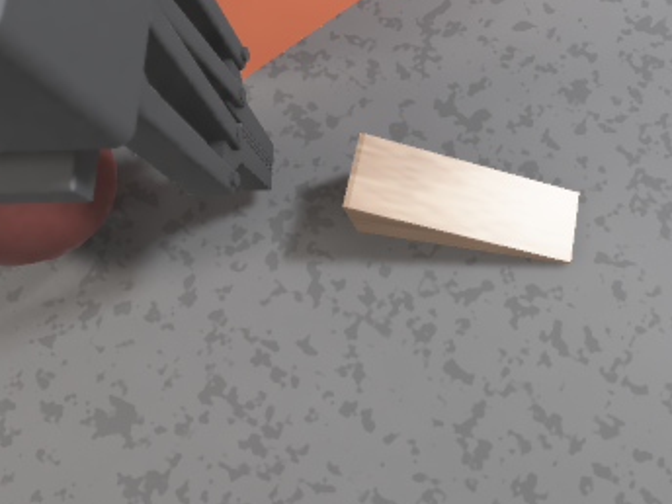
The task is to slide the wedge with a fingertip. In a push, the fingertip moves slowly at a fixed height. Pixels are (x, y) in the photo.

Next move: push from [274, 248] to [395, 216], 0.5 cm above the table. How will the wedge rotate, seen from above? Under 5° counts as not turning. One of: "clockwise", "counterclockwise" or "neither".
neither
